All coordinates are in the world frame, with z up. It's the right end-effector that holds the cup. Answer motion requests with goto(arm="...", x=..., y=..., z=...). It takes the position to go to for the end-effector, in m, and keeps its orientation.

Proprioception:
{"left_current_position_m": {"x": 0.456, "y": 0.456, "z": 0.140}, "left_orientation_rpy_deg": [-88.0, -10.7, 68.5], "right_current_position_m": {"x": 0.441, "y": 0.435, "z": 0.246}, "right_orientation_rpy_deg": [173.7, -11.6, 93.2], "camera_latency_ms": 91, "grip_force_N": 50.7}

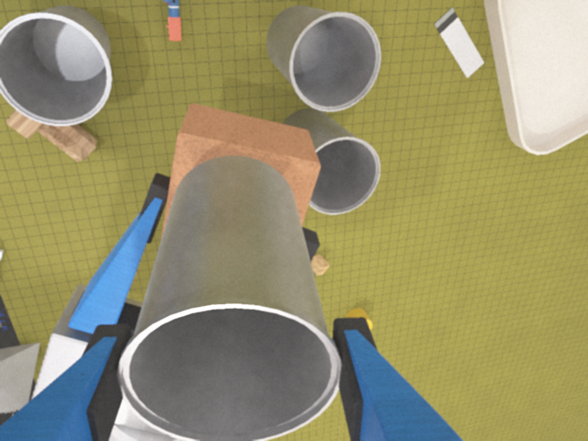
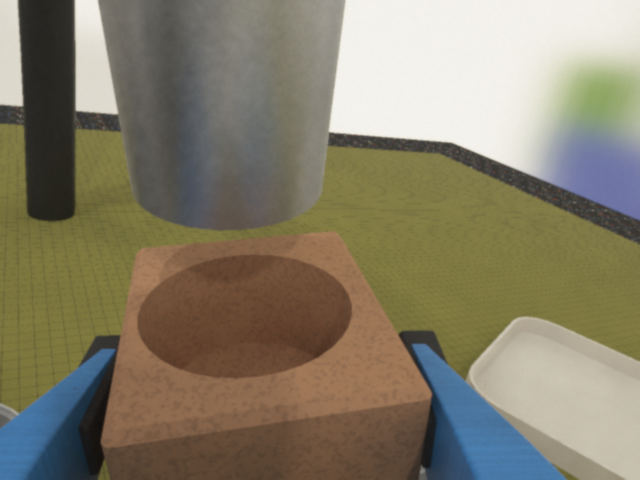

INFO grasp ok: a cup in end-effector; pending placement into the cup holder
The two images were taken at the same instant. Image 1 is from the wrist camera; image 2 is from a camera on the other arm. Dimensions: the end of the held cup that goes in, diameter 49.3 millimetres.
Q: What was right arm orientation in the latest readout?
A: [173.7, -11.6, 93.2]

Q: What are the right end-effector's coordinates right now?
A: {"x": 0.441, "y": 0.435, "z": 0.246}

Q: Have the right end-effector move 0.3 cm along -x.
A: goto(arm="right", x=0.438, y=0.435, z=0.246)
